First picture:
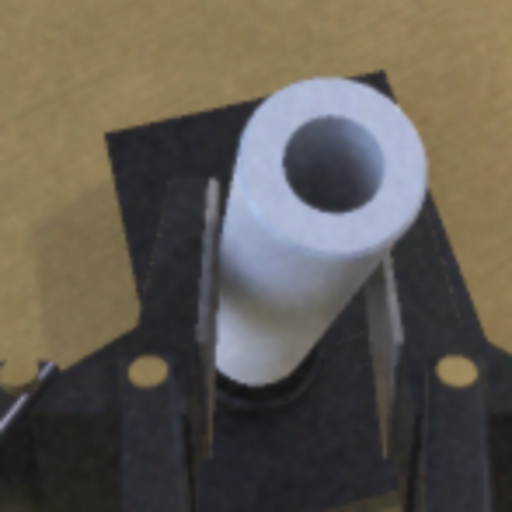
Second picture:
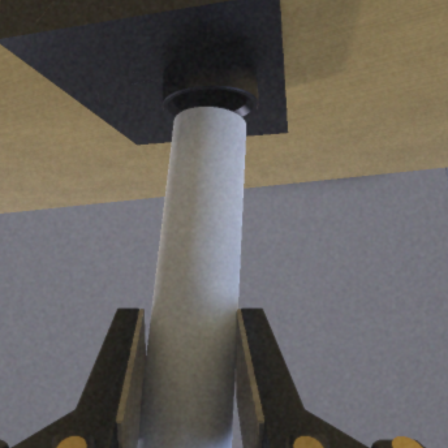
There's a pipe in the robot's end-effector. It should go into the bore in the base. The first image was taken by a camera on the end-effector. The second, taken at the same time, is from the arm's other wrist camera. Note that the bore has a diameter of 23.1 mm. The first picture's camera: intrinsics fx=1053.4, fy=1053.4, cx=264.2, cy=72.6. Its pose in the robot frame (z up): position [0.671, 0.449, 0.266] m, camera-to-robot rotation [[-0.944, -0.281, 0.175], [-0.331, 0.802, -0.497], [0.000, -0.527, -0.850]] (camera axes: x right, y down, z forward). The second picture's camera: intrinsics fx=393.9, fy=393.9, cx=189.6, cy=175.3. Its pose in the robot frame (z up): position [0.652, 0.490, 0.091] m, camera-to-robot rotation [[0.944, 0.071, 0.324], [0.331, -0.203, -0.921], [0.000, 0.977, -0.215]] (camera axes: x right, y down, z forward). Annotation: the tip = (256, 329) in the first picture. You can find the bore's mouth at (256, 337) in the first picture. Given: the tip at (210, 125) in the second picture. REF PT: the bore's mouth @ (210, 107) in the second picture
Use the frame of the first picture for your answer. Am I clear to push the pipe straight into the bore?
No. Swing the pipe's rear end 5 deg left and 8 deg away from the camera, pivoting on its tip. Then push it straight in.
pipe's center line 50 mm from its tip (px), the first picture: (281, 276)
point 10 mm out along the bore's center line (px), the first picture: (255, 322)
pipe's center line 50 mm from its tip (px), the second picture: (196, 292)
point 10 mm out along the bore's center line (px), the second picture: (210, 138)
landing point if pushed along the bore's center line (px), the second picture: (209, 107)
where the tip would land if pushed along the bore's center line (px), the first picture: (256, 338)
